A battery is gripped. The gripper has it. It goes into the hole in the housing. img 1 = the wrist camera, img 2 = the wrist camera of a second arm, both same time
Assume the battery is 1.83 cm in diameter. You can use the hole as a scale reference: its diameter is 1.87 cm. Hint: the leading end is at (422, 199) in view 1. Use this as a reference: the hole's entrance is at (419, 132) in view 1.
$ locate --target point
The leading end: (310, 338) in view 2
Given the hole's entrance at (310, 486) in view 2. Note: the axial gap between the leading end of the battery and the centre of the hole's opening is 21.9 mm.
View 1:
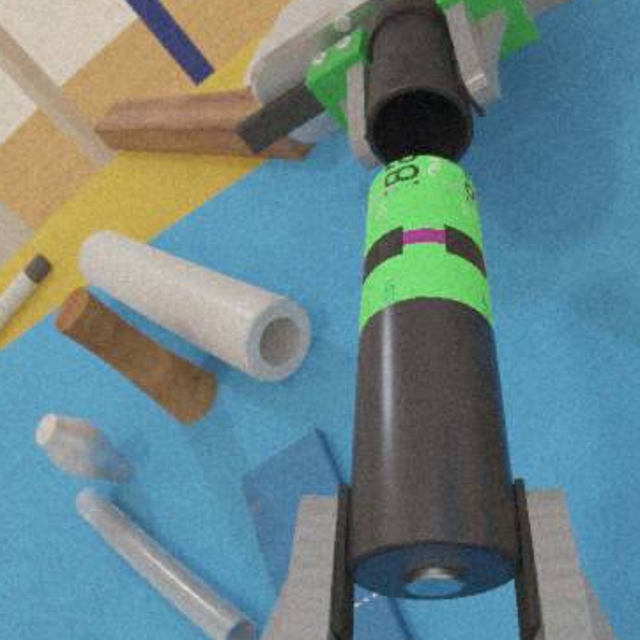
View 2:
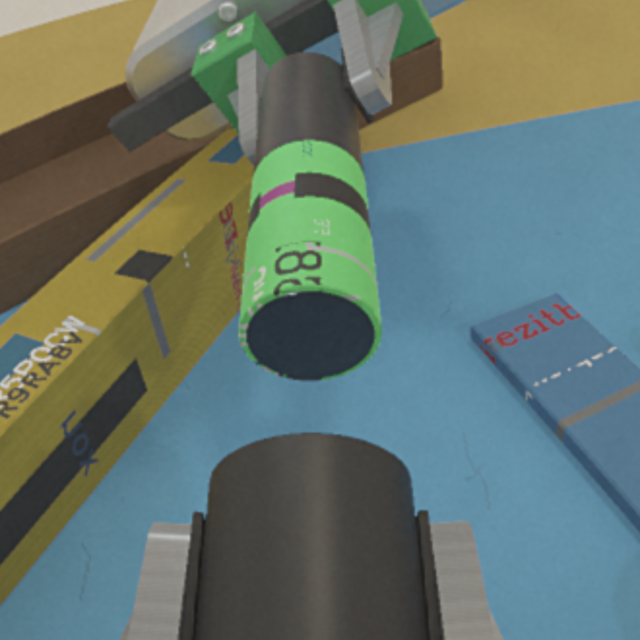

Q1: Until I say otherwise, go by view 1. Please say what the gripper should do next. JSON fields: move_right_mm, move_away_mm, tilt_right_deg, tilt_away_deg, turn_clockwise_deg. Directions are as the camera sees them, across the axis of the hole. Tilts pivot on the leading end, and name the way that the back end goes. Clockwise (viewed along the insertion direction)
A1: {"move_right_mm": 0.0, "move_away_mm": -0.2, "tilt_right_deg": 0, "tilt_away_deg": 0, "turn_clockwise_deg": 0}
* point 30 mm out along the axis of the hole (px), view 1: (423, 228)
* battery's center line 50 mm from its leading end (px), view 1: (430, 457)
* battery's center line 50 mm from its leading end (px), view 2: (307, 131)
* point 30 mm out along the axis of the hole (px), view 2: (309, 293)
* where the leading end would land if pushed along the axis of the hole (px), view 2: (311, 487)
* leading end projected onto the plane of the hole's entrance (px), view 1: (419, 133)
